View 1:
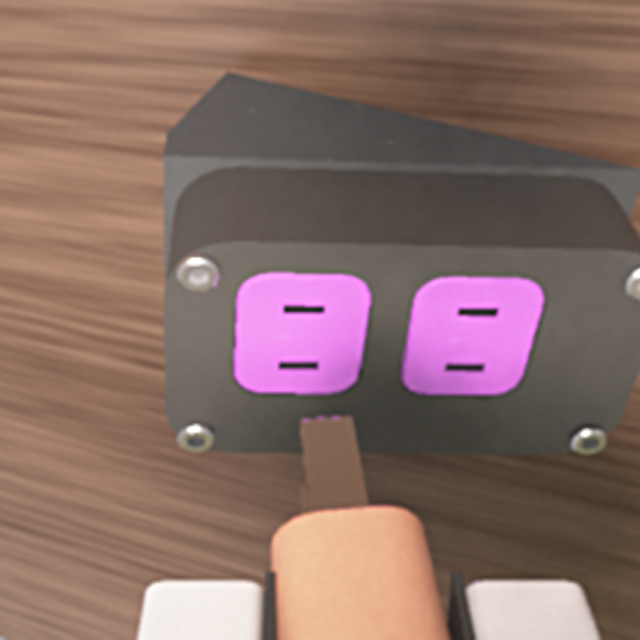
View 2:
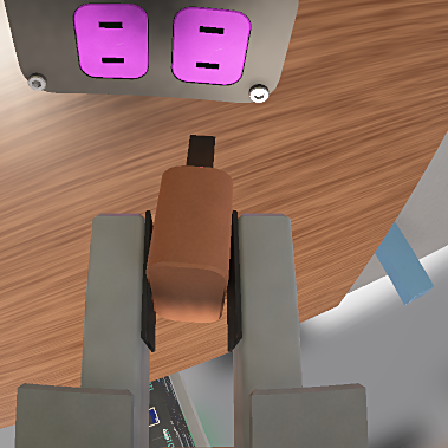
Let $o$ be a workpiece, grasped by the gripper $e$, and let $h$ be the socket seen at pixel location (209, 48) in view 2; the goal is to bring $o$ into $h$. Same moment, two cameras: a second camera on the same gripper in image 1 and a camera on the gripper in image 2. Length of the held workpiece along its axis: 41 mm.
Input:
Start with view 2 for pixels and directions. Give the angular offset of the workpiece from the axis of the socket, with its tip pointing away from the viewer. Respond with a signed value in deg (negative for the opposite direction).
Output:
0.2

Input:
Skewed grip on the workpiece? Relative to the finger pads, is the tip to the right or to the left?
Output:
right

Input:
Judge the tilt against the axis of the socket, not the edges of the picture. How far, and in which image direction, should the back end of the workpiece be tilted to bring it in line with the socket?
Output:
2.8° to the right

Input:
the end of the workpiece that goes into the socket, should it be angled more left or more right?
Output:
left

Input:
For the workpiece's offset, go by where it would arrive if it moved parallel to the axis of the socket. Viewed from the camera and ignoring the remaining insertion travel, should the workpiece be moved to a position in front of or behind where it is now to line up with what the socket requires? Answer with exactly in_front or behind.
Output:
in_front

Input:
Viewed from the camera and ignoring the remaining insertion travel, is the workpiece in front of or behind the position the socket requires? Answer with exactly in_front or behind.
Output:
behind

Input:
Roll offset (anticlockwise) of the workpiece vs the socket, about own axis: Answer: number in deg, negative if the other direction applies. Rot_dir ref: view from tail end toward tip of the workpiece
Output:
3.7
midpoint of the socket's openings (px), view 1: (301, 338)
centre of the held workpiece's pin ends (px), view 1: (324, 454)
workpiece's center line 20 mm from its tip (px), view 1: (348, 618)
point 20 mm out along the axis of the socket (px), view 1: (308, 441)
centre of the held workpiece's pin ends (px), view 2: (202, 153)
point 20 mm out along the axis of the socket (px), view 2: (208, 89)
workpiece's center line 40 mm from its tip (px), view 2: (187, 295)
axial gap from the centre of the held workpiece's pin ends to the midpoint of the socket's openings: 31.5 mm
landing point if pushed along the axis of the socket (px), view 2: (205, 80)
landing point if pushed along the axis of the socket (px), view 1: (308, 281)
